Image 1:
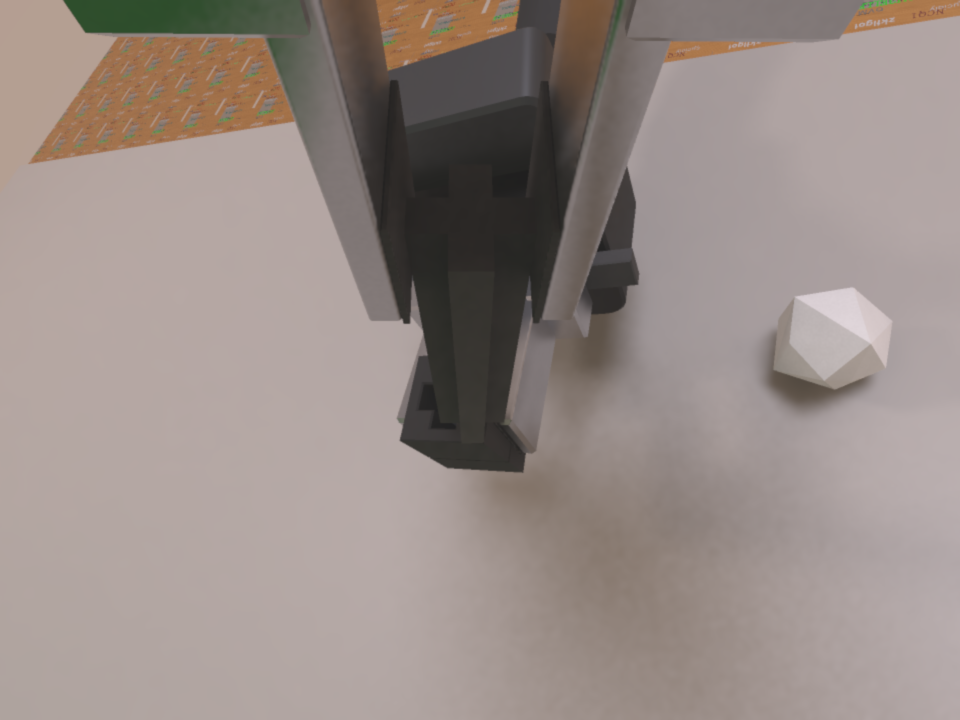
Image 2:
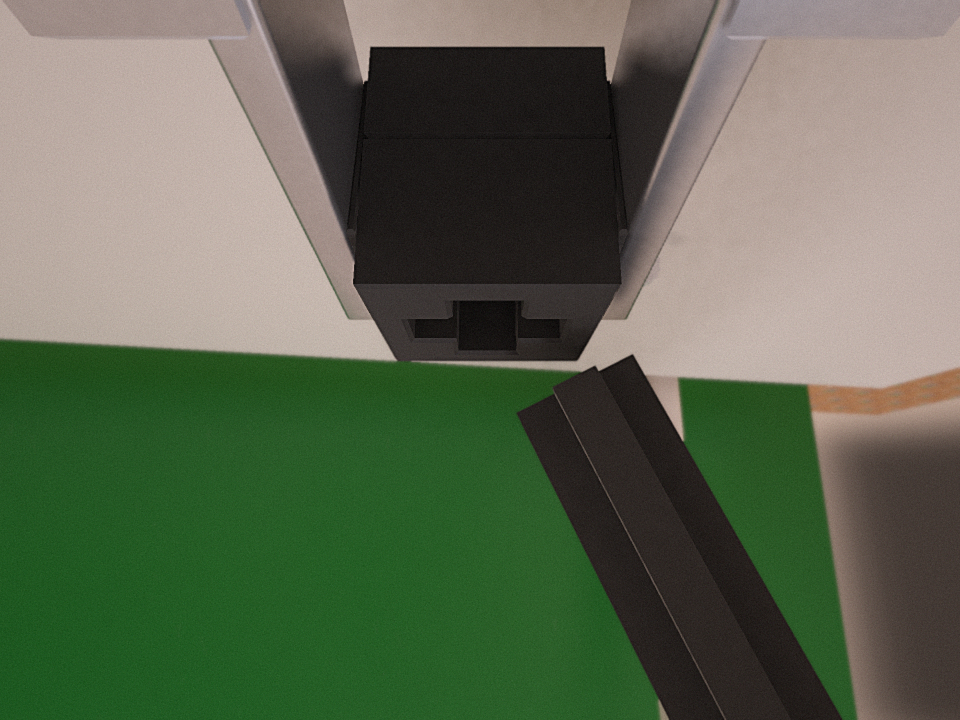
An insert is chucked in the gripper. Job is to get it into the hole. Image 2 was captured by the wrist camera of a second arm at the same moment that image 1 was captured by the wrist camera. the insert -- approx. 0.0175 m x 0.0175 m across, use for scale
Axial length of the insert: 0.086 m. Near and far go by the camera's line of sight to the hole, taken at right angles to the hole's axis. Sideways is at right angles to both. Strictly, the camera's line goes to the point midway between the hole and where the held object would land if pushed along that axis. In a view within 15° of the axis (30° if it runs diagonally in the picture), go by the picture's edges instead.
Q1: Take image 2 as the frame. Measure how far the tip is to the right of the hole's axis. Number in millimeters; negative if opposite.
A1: 11.4
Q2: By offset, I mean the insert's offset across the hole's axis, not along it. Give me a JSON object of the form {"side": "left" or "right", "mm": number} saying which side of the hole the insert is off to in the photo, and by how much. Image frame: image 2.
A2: {"side": "right", "mm": 11.4}
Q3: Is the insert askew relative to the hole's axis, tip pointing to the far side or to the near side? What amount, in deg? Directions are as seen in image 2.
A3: Near side, 2 deg
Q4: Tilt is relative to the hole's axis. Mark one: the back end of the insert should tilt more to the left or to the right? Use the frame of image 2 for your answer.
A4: left
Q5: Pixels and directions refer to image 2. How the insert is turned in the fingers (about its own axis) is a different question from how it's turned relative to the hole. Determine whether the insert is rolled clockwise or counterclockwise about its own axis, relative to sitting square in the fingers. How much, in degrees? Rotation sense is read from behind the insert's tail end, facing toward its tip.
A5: 0 deg
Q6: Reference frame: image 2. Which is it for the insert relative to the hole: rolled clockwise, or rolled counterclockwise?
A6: Counterclockwise
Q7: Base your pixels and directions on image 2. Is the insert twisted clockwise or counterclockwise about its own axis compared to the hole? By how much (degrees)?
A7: Counterclockwise, 10 deg
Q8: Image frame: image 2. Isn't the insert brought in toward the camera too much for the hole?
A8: No
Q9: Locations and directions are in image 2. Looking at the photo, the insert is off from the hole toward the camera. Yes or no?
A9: No
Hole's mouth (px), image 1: [448, 396]
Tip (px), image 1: [472, 412]
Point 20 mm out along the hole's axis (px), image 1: [414, 368]
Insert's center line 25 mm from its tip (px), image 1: [472, 379]
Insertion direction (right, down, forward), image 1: [0.41, 0.42, 0.81]
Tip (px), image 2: [574, 386]
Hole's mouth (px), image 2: [487, 331]
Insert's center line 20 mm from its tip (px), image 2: [646, 521]
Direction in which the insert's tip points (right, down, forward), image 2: [-0.43, -0.87, 0.25]
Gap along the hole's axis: 5.6 mm
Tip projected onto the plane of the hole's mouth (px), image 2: [572, 348]
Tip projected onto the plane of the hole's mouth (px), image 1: [480, 419]
